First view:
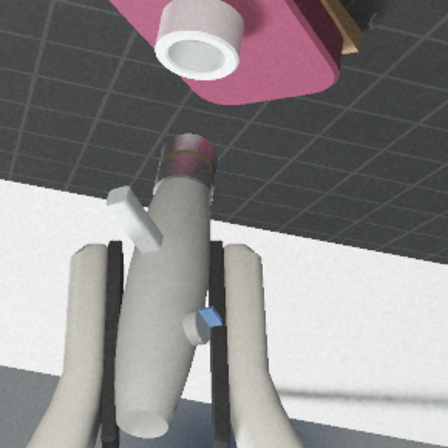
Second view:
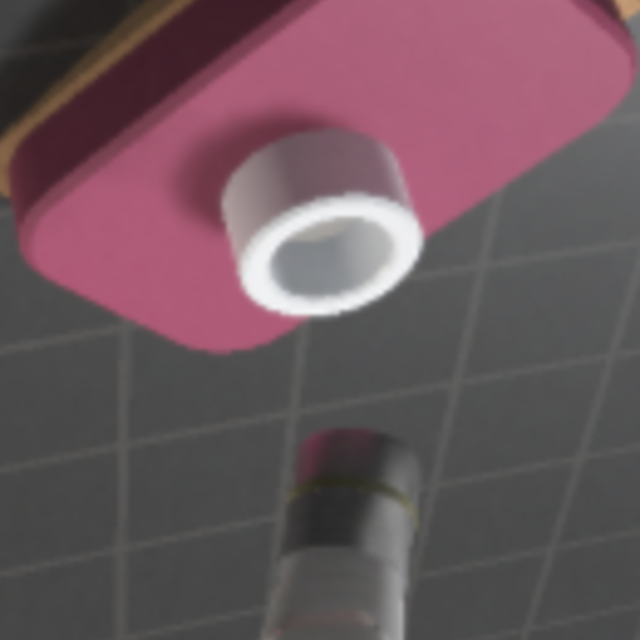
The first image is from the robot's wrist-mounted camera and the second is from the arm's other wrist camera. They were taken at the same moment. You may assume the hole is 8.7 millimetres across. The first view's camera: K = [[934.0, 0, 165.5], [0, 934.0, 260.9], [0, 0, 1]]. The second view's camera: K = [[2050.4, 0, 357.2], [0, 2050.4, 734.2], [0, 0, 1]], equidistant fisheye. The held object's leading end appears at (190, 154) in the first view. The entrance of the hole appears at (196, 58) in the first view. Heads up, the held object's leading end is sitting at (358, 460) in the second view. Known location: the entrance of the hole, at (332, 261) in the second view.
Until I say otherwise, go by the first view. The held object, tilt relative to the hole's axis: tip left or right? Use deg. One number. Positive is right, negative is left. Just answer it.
0
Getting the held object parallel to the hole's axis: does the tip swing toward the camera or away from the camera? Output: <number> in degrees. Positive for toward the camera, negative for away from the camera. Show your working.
If it were straight, the held object would be seen about 63° from end-on
It's seen about 43° from end-on
Its back end leans 63 - 43 = 20° toward the camera, so its tip points away from the camera
Answer: 20
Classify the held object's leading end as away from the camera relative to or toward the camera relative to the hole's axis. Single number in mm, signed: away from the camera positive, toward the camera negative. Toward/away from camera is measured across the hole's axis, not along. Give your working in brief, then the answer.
The first view: tip at (190, 154), hole at (196, 58)
The second view: tip at (358, 460), hole at (332, 261)
Let g be the gap along the axis, d the offset away from the first view's camera, and s the offset to the right in the first view
s ≈ 1.6 mm
In the first view it looks 13.1 mm out along the axis: 0.84 g + 0.54 d = 13.1
In the second view it looks -2.0 mm across the axis (right is positive): 0.99 d + 0.11 s = -2.0
Solving: g = 17.0 mm, d = -2.2 mm
Answer: -2.2
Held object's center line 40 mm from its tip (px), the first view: (147, 393)
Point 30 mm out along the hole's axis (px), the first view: (161, 242)
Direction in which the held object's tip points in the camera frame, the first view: [0.14, -0.75, 0.65]
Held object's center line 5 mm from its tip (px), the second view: (348, 529)
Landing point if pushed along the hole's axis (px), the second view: (299, 253)
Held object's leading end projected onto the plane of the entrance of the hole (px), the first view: (208, 52)
